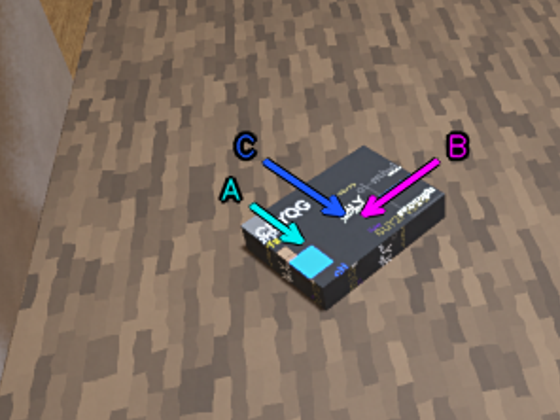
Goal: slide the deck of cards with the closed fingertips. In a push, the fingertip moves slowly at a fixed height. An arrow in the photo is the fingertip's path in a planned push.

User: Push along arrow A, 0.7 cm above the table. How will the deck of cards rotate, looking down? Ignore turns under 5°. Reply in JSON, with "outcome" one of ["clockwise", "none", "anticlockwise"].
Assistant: {"outcome": "anticlockwise"}
